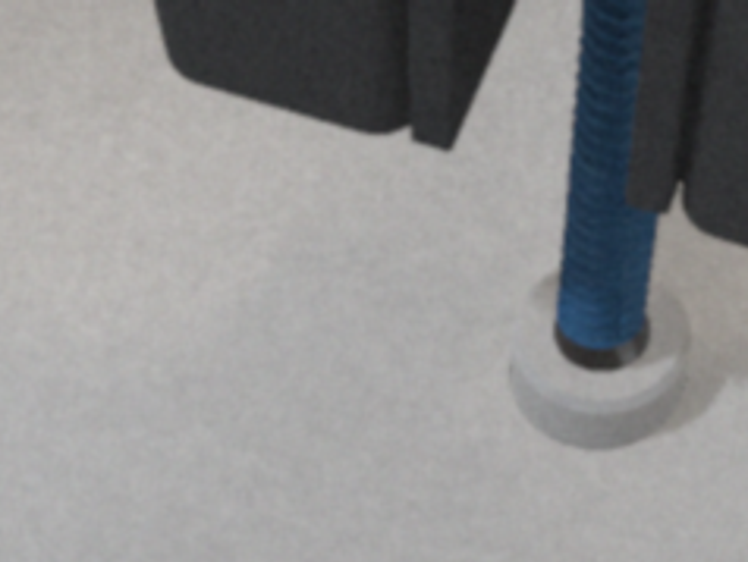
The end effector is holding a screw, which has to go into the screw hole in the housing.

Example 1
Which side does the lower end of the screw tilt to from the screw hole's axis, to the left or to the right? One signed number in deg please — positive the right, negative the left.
0

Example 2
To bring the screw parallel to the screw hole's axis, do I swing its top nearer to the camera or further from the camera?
nearer

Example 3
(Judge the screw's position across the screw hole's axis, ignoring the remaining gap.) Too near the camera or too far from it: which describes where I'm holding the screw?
Too near the camera.

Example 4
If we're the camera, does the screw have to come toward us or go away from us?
away from us
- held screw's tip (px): (600, 316)
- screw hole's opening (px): (602, 329)
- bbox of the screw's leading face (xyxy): [555, 282, 644, 350]
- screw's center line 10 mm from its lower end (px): (621, 130)
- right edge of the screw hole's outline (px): (651, 333)
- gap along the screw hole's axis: 2 mm
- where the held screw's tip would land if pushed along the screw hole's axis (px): (597, 341)
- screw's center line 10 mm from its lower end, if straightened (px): (616, 156)
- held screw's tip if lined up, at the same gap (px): (604, 304)
